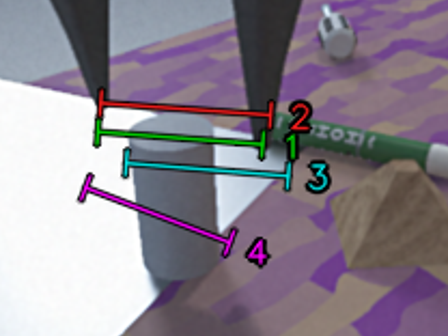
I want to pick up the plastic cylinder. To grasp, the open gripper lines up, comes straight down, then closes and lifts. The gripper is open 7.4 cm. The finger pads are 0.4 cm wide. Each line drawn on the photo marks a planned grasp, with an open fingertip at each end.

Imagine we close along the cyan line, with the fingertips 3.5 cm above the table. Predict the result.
It slips out as the fingers close.
